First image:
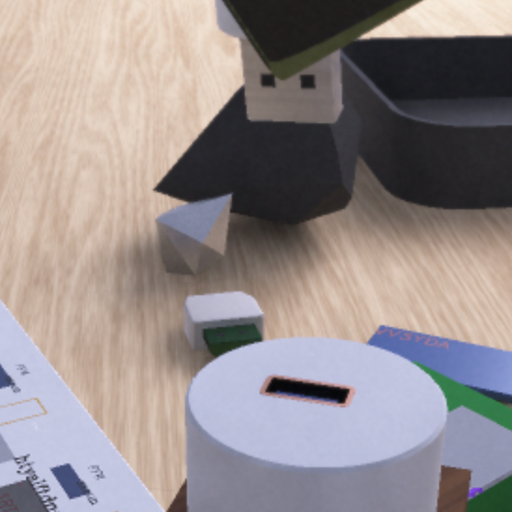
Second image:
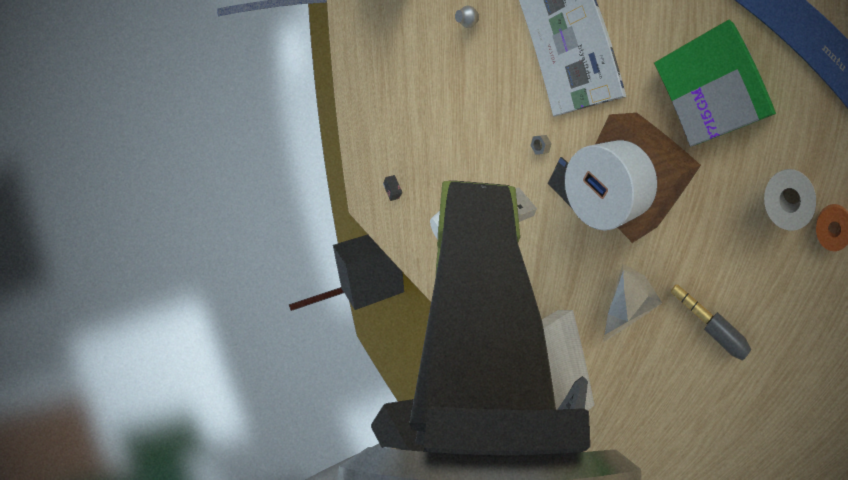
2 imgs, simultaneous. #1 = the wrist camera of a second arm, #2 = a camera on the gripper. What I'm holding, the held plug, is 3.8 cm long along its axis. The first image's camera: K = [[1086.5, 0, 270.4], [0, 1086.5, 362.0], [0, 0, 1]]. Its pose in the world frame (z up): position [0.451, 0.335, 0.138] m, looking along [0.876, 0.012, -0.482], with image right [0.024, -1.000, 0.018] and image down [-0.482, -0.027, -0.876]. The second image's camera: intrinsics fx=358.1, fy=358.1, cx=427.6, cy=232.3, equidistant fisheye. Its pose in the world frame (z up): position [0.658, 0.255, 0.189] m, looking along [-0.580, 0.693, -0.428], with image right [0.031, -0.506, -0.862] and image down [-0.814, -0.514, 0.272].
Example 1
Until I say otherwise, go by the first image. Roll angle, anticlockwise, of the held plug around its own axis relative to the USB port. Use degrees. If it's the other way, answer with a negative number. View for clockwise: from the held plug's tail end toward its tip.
-1
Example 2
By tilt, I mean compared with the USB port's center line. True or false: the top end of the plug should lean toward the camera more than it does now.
False
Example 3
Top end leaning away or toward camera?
toward
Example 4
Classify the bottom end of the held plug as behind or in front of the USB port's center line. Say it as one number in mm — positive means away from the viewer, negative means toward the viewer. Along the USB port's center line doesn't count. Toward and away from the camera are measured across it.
+0.2
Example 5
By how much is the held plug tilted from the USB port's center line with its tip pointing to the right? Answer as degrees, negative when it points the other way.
+5
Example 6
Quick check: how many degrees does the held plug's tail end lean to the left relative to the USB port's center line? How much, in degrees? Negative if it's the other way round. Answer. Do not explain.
+5
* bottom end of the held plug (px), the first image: [295, 115]
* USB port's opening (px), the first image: [307, 390]
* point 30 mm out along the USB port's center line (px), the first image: [315, 202]
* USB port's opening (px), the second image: [595, 184]
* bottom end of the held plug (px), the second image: [526, 201]
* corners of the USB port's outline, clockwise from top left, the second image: [588, 172], [607, 189], [602, 197], [584, 180]
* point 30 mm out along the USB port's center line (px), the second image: [553, 198]
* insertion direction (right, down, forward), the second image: [0.86, -0.27, 0.43]
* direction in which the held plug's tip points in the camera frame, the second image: [0.90, -0.34, 0.27]
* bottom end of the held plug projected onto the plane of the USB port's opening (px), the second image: [590, 181]
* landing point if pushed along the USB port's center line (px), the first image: [287, 389]
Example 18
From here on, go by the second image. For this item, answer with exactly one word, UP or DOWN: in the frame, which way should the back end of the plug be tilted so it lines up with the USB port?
UP
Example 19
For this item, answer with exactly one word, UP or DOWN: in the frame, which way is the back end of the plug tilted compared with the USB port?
DOWN
